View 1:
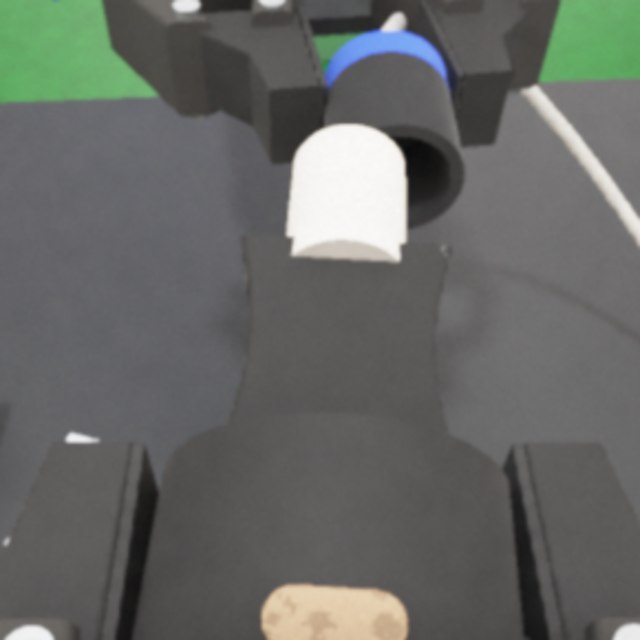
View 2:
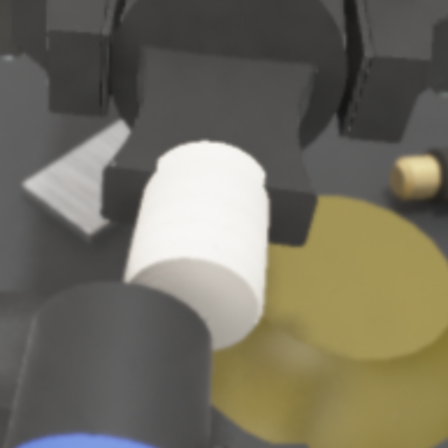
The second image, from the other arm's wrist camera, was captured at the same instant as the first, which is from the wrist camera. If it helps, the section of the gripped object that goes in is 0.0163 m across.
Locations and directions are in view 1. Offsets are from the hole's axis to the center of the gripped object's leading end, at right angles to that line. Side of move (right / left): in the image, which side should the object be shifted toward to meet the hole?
Right
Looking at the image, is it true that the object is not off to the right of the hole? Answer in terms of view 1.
Yes
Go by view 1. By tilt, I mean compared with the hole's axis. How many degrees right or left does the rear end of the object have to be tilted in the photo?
4° right.
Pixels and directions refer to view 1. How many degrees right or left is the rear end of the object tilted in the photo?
4° left.
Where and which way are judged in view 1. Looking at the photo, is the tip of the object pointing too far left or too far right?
It's pointing too far right.
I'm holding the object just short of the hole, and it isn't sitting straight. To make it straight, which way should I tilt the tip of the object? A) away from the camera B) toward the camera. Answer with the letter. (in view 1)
A
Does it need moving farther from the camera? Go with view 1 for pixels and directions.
Yes.
